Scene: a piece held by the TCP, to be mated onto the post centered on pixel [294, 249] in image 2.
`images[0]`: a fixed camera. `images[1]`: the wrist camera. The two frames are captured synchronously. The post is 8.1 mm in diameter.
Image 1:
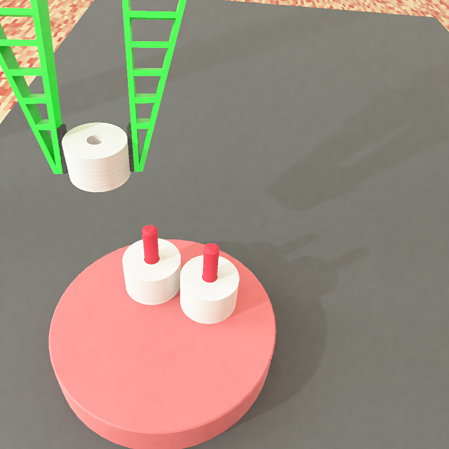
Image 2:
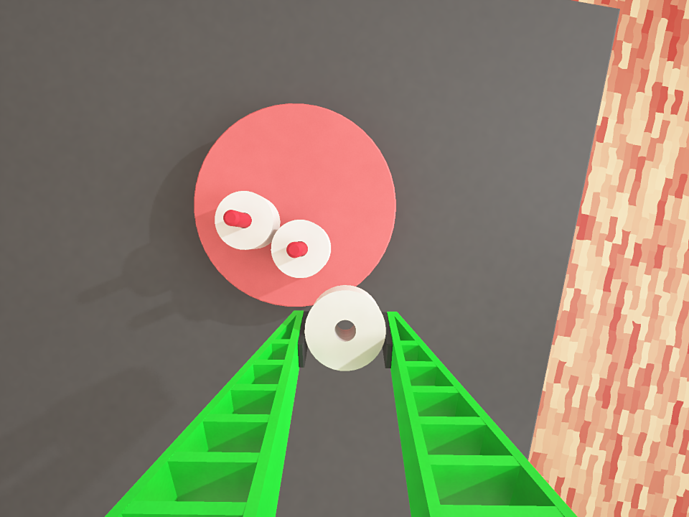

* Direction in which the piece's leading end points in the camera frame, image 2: [0.00, -0.03, 1.00]
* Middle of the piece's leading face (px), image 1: (100, 173)
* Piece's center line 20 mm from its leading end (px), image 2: (345, 329)
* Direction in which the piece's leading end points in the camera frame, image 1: [-0.07, 0.70, 0.71]

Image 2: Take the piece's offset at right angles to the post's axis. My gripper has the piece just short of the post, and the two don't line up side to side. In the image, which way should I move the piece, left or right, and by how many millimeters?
Left, 25.3 mm

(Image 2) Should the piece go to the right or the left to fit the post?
It should go to the left.
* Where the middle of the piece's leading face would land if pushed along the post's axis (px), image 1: (103, 191)
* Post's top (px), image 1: (149, 228)
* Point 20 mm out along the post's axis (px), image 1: (147, 199)
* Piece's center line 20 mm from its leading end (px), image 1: (95, 142)
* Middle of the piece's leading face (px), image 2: (345, 320)
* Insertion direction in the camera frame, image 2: [0.00, -0.05, 1.00]

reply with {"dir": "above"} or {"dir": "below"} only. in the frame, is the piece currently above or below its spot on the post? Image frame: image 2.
{"dir": "below"}

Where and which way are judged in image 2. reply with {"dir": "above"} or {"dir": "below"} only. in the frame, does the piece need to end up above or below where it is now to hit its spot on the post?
{"dir": "above"}
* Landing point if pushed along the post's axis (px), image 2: (345, 314)

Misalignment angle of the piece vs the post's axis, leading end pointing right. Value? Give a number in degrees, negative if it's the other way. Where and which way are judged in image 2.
0

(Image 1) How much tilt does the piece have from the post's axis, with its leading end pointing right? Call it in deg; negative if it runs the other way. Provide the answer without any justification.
0

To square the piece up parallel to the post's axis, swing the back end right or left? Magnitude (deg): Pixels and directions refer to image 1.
0°
